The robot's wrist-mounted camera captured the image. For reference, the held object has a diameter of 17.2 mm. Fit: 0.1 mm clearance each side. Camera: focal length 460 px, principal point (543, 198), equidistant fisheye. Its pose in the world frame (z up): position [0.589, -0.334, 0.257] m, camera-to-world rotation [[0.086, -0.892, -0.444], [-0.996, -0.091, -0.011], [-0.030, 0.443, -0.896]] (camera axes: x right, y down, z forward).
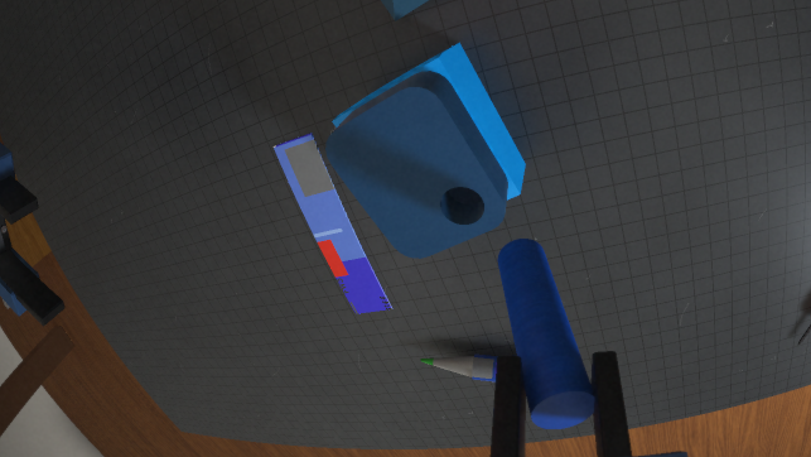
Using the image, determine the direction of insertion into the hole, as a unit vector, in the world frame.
[0.08, 0.05, -1.00]
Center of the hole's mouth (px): (462, 206)
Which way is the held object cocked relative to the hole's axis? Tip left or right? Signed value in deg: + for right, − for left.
-10
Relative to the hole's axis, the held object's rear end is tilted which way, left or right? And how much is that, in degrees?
Right, 10 degrees
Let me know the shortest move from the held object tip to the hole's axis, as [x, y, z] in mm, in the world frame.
[7.8, 23.9, 1.9]
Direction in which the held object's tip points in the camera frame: [-0.20, -0.48, 0.85]
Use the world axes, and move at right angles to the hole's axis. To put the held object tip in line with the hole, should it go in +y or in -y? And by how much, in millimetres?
+y, 24 mm
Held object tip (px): (521, 258)
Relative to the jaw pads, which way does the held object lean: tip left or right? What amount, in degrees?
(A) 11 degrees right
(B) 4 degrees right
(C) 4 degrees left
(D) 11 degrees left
D
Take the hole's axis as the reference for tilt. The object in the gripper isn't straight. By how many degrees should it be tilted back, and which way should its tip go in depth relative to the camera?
4°, tip toward the camera
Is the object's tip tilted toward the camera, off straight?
No.
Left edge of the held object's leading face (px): (497, 257)
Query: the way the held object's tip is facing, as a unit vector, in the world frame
[0.04, 0.23, -0.97]
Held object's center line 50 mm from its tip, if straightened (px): (517, 369)
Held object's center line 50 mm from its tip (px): (550, 363)
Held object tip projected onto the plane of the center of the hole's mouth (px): (522, 227)
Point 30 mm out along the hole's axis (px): (450, 254)
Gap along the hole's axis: 19 mm
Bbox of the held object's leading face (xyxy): [497, 238, 544, 276]
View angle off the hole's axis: 33 degrees
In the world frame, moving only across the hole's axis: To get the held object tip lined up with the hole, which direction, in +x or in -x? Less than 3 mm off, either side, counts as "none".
+x
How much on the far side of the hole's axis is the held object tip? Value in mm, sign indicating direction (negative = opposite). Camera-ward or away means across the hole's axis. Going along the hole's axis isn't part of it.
6
